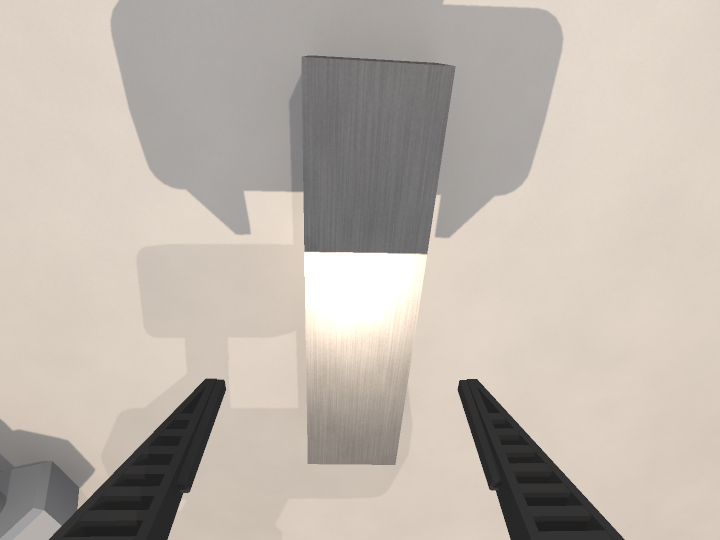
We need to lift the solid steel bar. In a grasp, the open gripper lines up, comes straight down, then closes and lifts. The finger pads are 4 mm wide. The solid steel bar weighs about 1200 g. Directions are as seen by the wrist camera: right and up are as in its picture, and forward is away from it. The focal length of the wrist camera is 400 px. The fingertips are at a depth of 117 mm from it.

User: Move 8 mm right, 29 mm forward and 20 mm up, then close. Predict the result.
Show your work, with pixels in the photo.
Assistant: Open fingertips: (274, 305) and (460, 307)
Their height above the table: 19 mm
Way in: clear.
The fingers overlap it by 6 mm from their tips.
Width at the pads: 39 mm
Once gripped, the pads press on it head-on.
Weight: about 1200 g
Center of mass: (360, 299), 2 mm horizontally from the middle of where it's gripped
The pads can hold that.
Answer: It's held firmly, and lifts cleanly.

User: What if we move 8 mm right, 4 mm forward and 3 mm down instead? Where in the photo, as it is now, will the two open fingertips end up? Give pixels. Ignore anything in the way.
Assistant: (256, 391) and (480, 391)

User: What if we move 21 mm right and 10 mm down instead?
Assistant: (296, 417) and (527, 417)
